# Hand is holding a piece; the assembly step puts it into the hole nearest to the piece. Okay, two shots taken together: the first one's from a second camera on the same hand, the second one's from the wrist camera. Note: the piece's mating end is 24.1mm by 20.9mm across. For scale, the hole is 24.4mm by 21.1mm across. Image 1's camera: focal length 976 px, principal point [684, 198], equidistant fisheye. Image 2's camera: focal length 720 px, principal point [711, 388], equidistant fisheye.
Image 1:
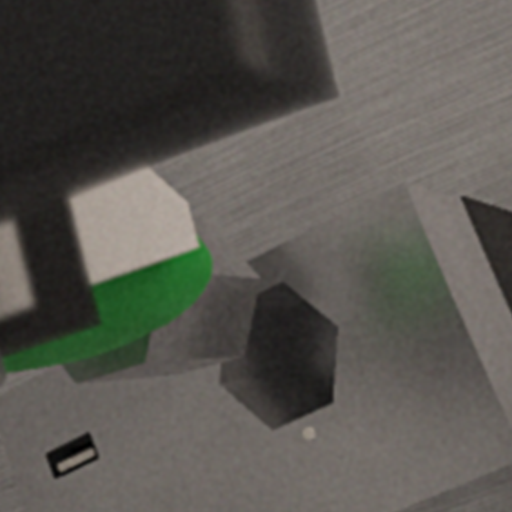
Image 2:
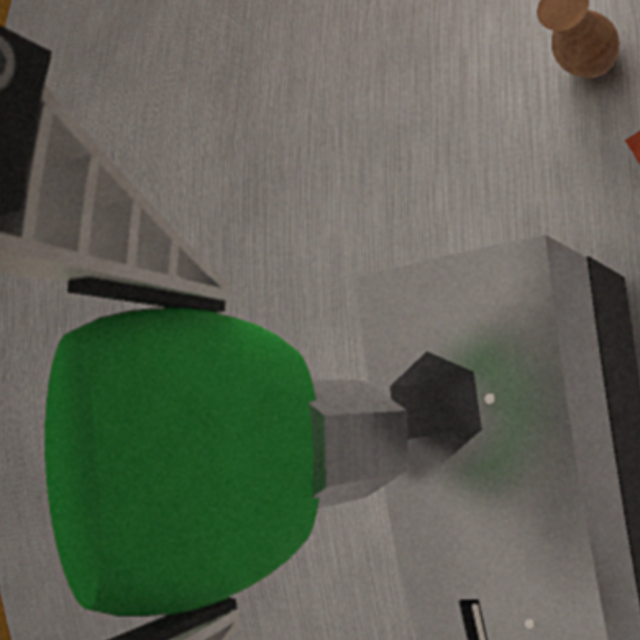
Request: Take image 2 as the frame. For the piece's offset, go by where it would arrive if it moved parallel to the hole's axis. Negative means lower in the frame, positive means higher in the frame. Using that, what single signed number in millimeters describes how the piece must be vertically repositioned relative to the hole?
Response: +4.6 mm
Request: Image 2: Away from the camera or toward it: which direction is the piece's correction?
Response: Toward the camera.
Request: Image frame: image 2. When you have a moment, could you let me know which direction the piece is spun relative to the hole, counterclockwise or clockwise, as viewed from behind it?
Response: Clockwise
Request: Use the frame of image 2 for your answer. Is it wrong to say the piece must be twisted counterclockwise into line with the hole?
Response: No
